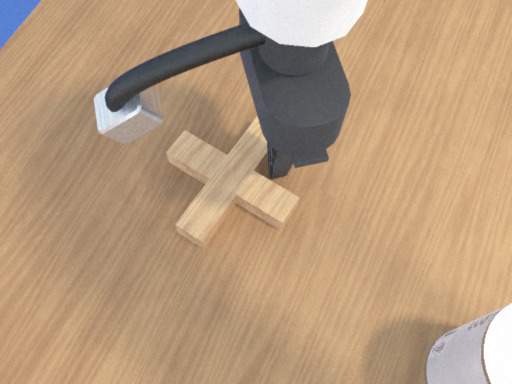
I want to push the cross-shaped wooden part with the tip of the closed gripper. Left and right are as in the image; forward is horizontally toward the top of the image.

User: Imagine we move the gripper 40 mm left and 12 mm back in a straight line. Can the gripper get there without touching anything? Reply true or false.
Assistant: false
